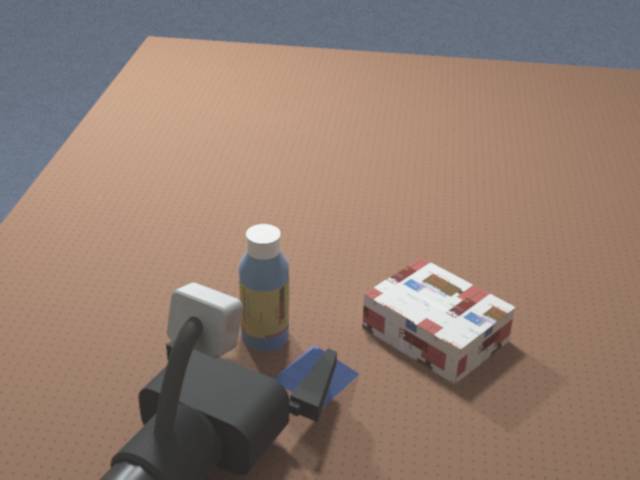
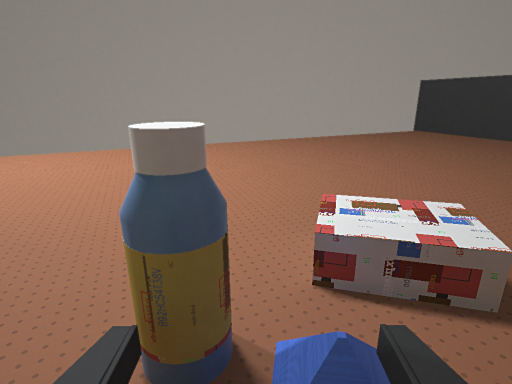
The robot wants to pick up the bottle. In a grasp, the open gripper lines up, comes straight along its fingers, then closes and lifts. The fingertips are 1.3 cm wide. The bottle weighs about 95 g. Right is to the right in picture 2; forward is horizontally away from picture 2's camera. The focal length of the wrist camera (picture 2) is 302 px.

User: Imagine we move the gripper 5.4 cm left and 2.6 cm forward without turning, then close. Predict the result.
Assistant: It's held firmly, and lifts cleanly.

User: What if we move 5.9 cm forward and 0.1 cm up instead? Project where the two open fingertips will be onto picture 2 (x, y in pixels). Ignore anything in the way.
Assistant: [178, 256] and [337, 255]

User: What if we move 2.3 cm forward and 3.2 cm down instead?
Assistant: [166, 355] and [351, 354]

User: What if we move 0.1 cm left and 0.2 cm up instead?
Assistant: [135, 334] and [374, 333]

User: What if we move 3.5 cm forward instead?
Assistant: [166, 282] and [349, 281]

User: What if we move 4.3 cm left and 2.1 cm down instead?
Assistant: [37, 383] and [261, 382]

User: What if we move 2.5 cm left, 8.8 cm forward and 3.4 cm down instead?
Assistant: [156, 280] and [285, 279]
